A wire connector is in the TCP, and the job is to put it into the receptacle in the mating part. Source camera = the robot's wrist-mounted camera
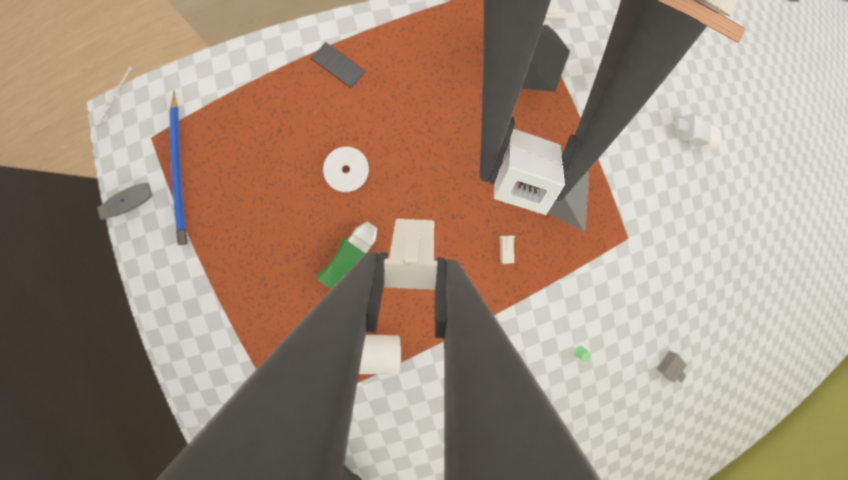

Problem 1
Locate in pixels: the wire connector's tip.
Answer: (414, 229)

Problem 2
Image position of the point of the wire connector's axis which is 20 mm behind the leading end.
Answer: (411, 266)

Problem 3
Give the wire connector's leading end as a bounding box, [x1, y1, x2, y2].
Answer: [395, 218, 433, 239]

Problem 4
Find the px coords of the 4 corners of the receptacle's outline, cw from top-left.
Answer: (516, 180), (547, 190), (539, 203), (509, 194)

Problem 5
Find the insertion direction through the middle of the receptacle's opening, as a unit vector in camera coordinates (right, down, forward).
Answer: [0.16, -0.74, 0.66]

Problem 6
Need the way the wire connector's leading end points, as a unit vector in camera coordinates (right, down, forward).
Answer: [0.01, -0.47, 0.88]

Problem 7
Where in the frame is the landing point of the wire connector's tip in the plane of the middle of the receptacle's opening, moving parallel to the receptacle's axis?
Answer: (429, 172)

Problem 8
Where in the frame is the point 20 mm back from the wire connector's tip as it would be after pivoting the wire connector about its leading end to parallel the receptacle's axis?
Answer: (400, 284)

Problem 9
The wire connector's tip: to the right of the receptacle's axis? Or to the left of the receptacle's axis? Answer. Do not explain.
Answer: left

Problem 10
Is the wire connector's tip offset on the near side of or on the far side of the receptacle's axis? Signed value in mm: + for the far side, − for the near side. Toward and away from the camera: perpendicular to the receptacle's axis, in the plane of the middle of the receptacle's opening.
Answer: -3

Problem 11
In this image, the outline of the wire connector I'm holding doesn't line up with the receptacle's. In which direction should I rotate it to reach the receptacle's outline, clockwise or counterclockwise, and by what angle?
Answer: Clockwise, 13°.

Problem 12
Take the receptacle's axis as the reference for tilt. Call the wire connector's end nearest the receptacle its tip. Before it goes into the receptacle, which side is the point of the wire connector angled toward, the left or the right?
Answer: It's angled toward the left.

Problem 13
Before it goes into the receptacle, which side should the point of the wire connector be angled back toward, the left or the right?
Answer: It should be angled back toward the right.

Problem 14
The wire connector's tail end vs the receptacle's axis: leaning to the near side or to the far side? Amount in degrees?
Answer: near side, 20 deg

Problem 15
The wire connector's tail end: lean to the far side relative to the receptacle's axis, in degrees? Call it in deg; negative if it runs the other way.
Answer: -20
